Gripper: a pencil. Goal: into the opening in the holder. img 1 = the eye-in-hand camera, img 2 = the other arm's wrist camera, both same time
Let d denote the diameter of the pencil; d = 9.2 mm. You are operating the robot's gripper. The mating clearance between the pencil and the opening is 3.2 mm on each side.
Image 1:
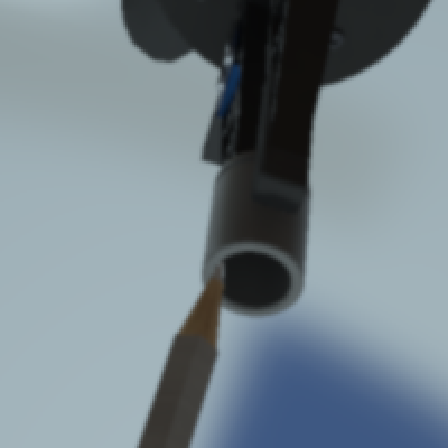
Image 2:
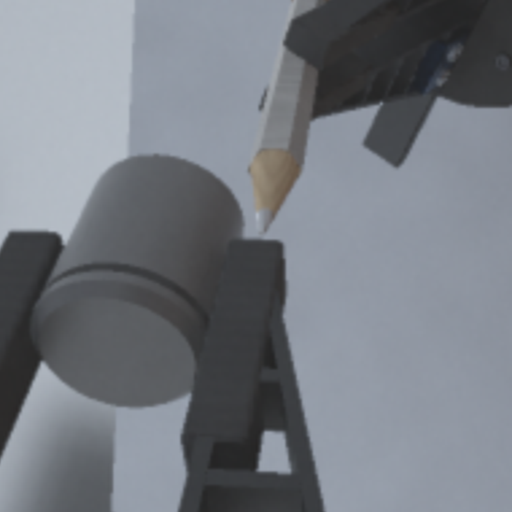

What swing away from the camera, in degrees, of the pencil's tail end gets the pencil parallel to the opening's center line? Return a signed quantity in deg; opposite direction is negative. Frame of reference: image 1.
-1
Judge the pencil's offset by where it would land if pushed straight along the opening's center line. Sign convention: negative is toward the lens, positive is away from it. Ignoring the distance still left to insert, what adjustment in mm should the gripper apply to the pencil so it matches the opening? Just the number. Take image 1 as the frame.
12.5
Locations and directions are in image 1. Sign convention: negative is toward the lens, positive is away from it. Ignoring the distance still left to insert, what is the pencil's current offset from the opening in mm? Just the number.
-12.5
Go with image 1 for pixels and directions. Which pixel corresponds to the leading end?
x=221, y=263
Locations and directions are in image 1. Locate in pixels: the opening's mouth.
x=252, y=282
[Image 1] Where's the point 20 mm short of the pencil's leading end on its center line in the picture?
x=194, y=350
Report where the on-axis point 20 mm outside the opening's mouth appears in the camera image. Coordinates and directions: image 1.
x=244, y=363
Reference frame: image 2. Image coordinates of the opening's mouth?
x=168, y=216
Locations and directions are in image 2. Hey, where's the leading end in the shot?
x=261, y=233
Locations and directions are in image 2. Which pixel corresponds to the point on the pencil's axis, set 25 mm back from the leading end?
x=277, y=156
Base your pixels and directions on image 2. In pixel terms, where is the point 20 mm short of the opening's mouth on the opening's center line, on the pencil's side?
x=198, y=135
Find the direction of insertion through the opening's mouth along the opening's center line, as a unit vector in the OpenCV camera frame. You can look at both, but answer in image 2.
[-0.08, 0.65, -0.76]
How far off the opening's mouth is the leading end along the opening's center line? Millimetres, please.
8.0 mm
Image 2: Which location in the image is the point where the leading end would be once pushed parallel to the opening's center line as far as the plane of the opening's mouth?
x=253, y=269
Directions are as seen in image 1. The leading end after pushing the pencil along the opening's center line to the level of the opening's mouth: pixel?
x=226, y=230
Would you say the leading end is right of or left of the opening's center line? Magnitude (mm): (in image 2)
13.1 mm right
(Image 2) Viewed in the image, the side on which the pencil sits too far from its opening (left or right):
Right
